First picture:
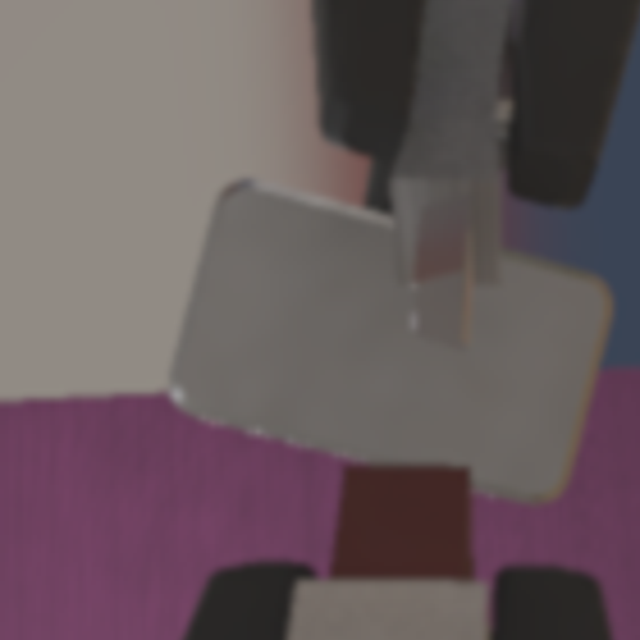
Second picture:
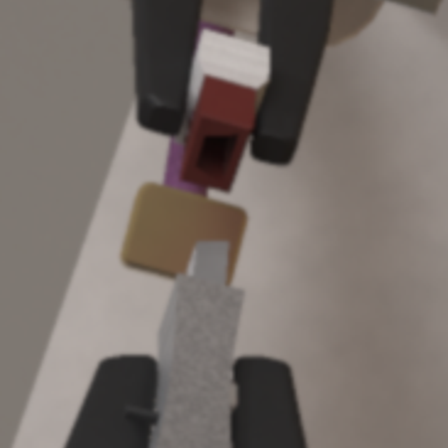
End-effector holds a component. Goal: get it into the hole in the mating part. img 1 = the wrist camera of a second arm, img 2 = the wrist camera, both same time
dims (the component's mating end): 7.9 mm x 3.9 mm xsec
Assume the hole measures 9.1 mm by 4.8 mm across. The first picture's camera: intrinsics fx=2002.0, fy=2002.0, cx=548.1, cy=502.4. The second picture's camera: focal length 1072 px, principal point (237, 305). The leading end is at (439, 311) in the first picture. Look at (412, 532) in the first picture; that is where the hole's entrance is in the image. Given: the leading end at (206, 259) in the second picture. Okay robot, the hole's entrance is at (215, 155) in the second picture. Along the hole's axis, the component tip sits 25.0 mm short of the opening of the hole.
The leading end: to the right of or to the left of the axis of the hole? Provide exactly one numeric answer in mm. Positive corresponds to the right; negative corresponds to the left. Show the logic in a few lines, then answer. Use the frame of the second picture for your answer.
Leading end at (206, 259), hole at (215, 155)
Gap along the axis ≈ 25.0 mm
Pushed straight in, it lands at (217, 155)
Its miss has a component of 2.5 px to the right
Scale that way ≈ 6.72 px/mm
Offset = 2.5 / 6.72 = 0.4 mm
So: +0.4
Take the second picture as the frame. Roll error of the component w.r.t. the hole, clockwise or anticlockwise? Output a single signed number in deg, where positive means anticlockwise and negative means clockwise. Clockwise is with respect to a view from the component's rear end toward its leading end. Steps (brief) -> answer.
Across its leading end, its midline runs from (192, 255) to (220, 262)
Matched to the hole, that would run from (192, 255) to (220, 262)
So it's rolled about 0°
So: 0
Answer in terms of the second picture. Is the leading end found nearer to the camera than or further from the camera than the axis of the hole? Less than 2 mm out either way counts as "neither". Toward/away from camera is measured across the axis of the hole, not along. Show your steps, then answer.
Leading end at (206, 259), hole at (215, 155)
Gap along the axis ≈ 25.0 mm
Pushed straight in, it lands at (217, 155)
Its miss has a component of 0.8 px nearer to the camera
Scale that way ≈ 5.73 px/mm
Offset = 0.8 / 5.73 = 0.1 mm
So: neither
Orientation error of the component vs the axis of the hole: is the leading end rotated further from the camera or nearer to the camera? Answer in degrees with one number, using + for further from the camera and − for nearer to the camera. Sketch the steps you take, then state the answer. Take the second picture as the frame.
If it were straight, the component would be seen about 38° from end-on
It's seen about 38° from end-on
Its rear end leans 38 - 38 = 0°
So: 0
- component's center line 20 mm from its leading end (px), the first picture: (454, 169)
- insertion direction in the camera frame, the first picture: [-0.02, 0.66, -0.75]
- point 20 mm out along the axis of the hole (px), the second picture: (206, 236)
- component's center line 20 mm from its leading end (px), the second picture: (195, 365)
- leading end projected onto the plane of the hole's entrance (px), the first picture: (417, 534)
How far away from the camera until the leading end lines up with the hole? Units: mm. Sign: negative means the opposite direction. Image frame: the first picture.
-0.2
